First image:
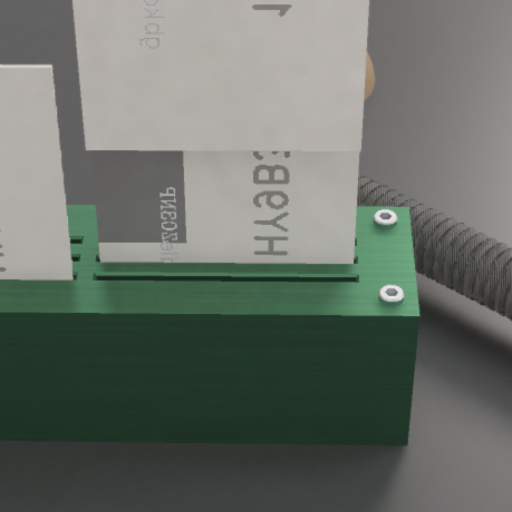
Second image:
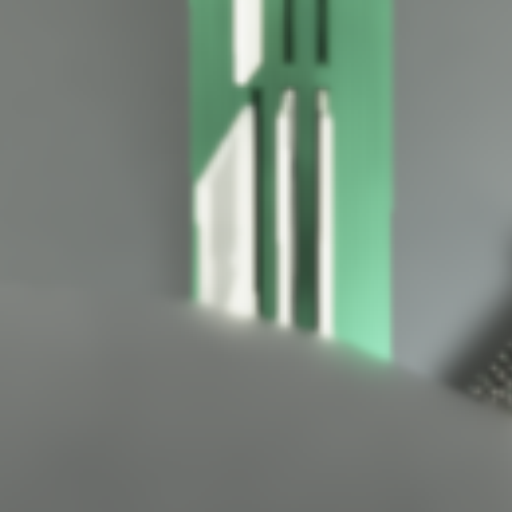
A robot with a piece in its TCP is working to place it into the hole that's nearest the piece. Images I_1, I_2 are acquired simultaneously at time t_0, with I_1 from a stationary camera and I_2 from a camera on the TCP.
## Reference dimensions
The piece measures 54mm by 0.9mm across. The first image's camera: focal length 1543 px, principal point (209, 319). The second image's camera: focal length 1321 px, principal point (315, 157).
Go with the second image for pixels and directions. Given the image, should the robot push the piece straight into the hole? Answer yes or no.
Yes. It's lined up and straight, so push it straight in.
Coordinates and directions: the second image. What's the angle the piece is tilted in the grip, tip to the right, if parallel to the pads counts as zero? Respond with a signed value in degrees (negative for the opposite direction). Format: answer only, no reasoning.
0
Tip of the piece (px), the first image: (223, 150)
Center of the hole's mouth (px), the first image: (225, 277)
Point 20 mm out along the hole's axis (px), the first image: (224, 200)
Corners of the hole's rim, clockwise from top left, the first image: (98, 273), (353, 275), (354, 280), (97, 278)
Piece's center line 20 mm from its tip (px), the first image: (221, 62)
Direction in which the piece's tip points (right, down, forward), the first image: [0.02, 0.75, 0.66]
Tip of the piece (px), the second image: (250, 273)
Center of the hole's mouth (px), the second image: (256, 237)
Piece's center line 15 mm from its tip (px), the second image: (245, 294)
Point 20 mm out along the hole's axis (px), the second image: (251, 258)
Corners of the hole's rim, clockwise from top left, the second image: (251, 93), (260, 93), (262, 377), (252, 377)
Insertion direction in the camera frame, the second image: [0.00, -0.12, 0.99]
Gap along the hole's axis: 32.2 mm
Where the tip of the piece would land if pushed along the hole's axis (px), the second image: (258, 236)
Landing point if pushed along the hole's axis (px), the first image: (225, 276)
